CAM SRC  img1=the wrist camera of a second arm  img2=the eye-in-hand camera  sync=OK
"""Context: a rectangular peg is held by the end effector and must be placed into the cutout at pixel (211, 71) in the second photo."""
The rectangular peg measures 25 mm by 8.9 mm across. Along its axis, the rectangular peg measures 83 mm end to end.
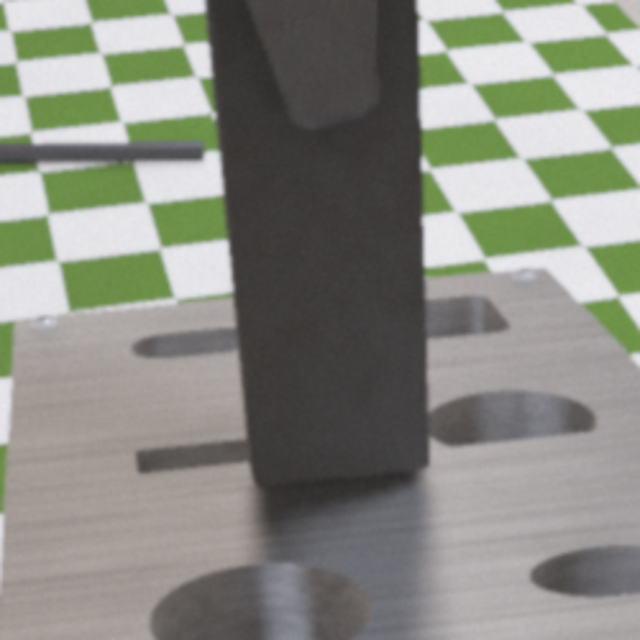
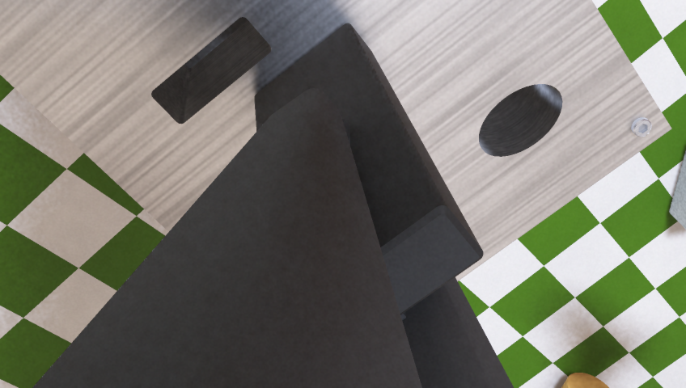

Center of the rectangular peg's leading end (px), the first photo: [338, 468]
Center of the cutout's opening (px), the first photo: [221, 452]
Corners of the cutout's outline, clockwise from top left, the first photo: [134, 450], [301, 432], [310, 455], [137, 474]
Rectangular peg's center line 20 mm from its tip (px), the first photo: [330, 326]
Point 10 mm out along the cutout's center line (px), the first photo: [214, 386]
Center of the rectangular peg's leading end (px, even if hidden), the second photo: [312, 74]
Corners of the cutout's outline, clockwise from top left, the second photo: [148, 93], [243, 14], [273, 49], [180, 126]
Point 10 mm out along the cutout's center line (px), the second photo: [210, 87]
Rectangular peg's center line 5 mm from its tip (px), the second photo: [315, 82]
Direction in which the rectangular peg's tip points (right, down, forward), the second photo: [-0.12, -0.43, 0.89]
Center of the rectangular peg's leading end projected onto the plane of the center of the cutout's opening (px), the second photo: [312, 73]
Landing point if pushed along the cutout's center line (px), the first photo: [339, 476]

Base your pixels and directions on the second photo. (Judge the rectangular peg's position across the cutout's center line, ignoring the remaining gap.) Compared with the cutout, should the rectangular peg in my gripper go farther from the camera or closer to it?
It should go closer to the camera.

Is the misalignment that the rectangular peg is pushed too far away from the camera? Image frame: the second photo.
Yes
